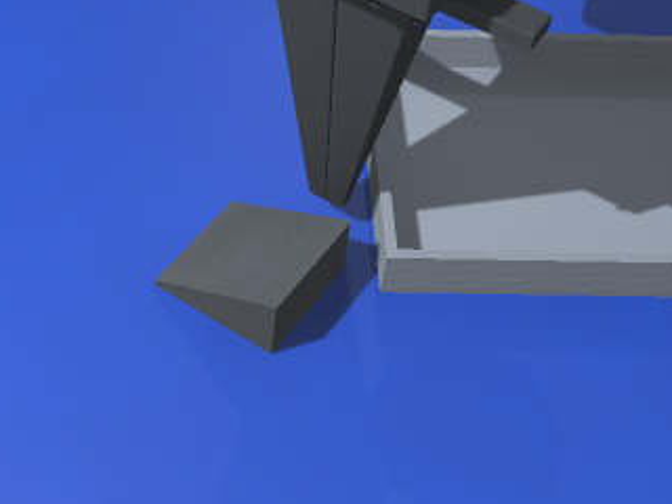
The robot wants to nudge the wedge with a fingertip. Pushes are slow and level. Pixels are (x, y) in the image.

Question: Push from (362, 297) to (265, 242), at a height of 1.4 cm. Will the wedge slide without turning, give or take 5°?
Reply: No.
